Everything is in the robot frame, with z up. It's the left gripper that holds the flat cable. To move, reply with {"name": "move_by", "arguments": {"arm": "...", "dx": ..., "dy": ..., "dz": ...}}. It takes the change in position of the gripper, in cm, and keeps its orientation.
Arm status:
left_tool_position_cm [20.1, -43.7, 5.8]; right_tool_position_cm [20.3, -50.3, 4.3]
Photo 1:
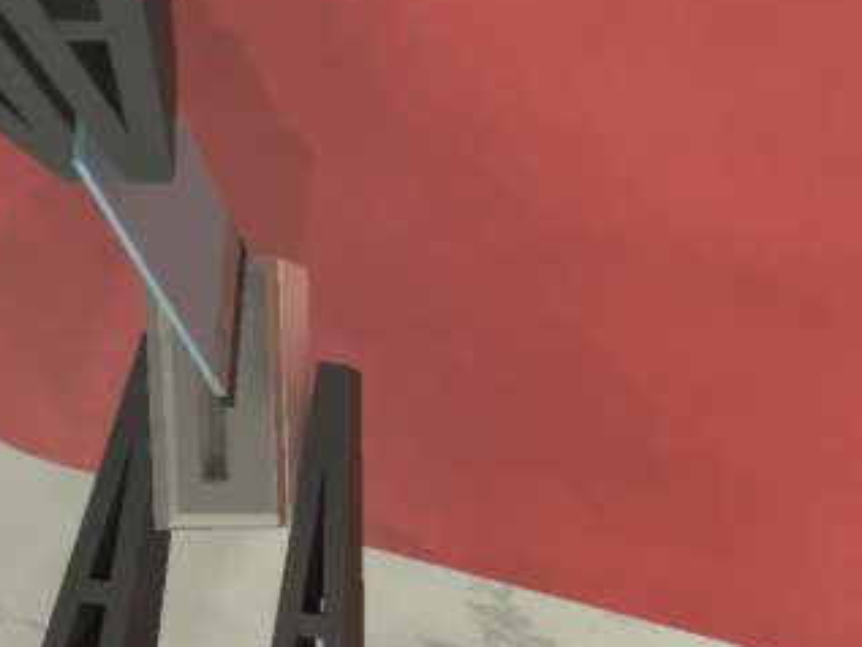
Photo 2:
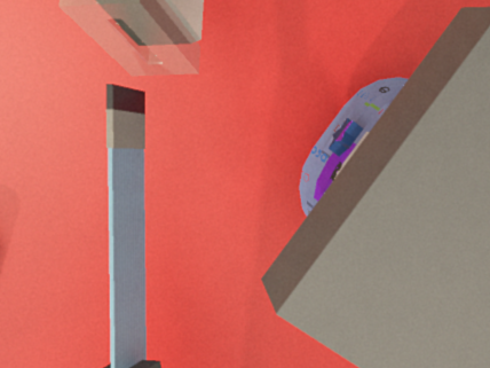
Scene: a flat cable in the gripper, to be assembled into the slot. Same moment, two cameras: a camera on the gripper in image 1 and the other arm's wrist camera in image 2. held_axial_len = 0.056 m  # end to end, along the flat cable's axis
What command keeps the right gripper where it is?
{"name": "move_by", "arguments": {"arm": "right", "dx": 0.0, "dy": 0.0, "dz": 0.0}}
